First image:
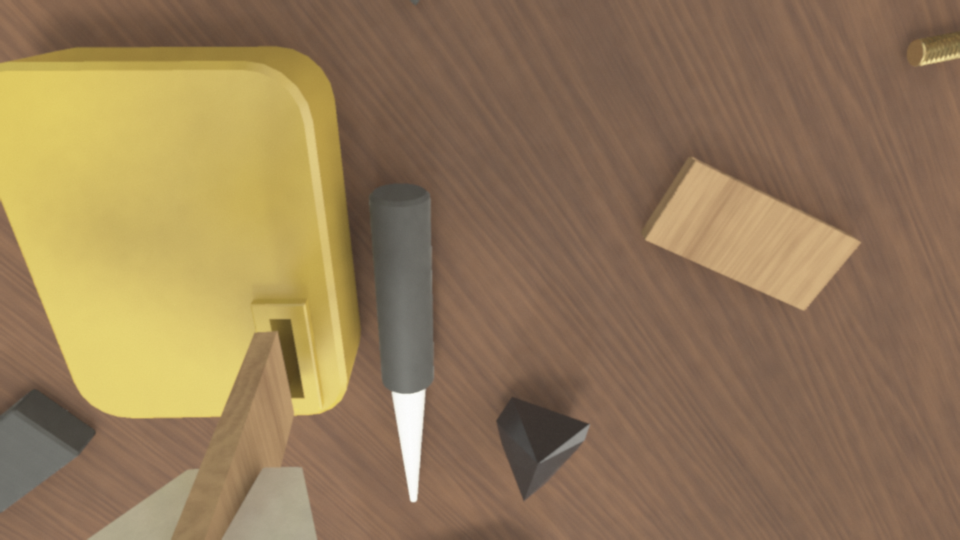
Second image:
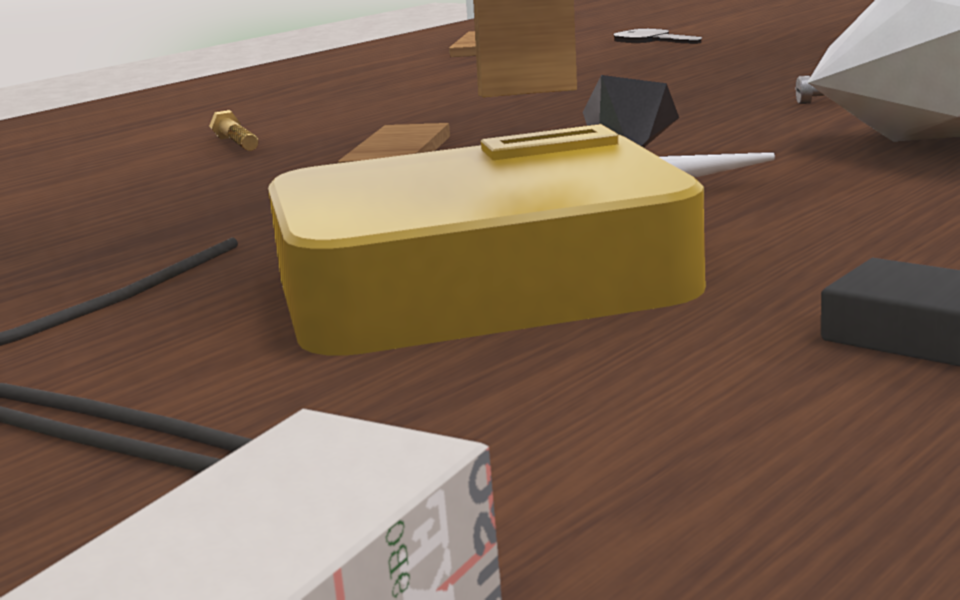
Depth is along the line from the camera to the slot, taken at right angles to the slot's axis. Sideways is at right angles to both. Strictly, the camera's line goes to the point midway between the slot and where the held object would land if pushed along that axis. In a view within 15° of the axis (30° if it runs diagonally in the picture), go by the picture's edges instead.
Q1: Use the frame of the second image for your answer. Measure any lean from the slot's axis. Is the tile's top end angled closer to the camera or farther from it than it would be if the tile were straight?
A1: It's angled farther from the camera.
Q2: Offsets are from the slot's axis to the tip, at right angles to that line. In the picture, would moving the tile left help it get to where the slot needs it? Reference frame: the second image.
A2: No
